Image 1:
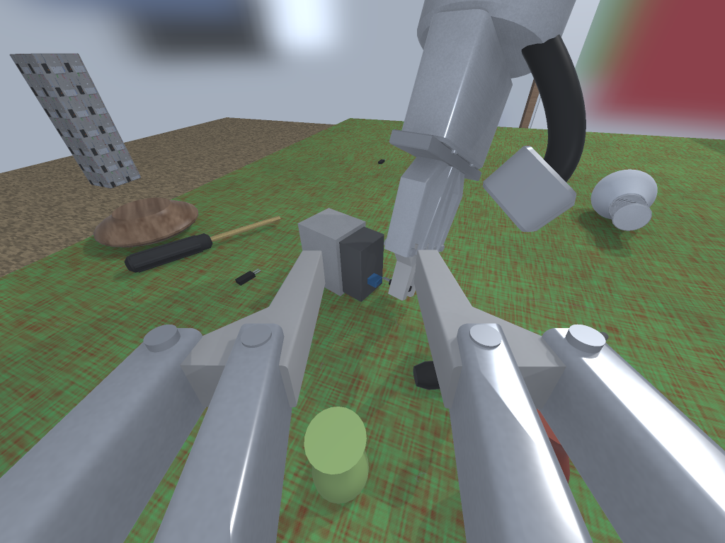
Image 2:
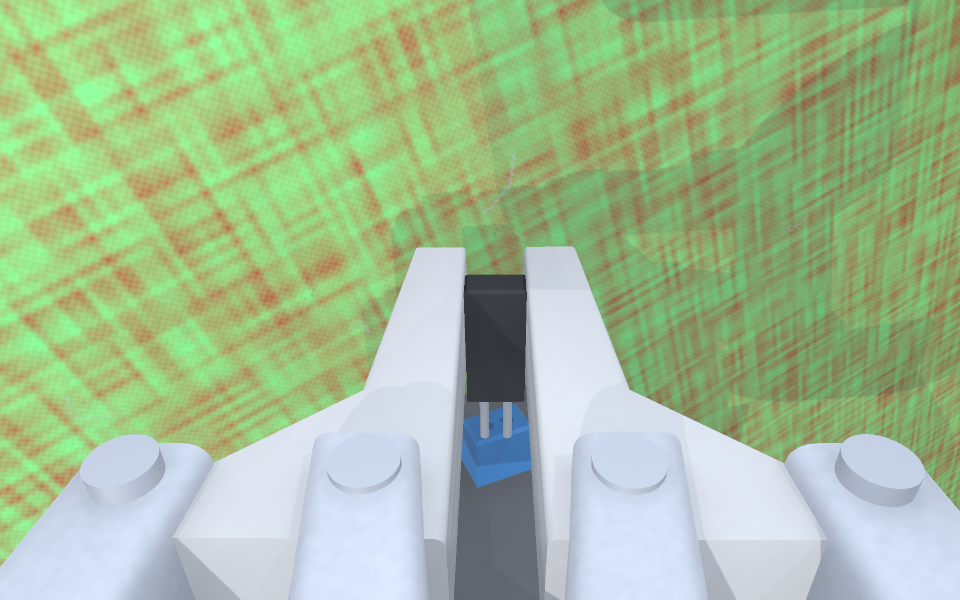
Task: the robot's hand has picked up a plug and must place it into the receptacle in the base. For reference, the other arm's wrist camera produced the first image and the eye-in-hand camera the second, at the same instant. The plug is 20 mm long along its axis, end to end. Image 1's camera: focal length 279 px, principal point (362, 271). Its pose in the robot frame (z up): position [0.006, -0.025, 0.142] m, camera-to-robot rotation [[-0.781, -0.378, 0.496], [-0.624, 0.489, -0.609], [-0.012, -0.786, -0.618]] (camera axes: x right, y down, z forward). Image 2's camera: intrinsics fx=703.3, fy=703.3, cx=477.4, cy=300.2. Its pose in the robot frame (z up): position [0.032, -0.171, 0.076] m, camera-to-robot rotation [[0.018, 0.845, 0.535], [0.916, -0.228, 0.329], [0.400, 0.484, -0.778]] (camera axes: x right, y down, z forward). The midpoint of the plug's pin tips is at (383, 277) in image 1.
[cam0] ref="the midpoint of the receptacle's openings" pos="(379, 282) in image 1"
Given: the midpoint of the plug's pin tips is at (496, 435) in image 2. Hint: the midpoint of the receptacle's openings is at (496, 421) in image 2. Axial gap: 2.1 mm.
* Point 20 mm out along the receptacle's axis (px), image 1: (404, 294)
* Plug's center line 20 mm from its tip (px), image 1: (409, 289)
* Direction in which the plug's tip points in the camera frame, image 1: [-0.78, -0.38, 0.50]
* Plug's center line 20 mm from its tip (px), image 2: (495, 283)
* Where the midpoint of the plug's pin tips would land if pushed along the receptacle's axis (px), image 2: (496, 449)
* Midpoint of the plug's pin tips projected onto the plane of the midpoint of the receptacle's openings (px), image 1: (381, 276)
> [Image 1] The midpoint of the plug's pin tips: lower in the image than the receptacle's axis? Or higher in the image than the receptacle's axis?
Higher
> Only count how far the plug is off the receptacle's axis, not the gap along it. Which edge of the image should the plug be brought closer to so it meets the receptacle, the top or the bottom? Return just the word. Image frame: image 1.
bottom
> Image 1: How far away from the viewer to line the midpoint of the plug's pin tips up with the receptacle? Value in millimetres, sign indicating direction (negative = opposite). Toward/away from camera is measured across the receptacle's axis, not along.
1.5
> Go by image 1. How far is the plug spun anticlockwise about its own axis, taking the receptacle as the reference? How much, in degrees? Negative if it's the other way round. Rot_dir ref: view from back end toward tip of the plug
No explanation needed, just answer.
-25
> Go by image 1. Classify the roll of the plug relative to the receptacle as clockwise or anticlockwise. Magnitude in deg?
Clockwise, 25°
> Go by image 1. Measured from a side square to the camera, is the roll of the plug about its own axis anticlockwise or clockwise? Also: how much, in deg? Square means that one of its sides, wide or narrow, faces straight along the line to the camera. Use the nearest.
Can't tell exactly from this view: probably between 14° clockwise and 74° anticlockwise. A closer look or another angle would help.
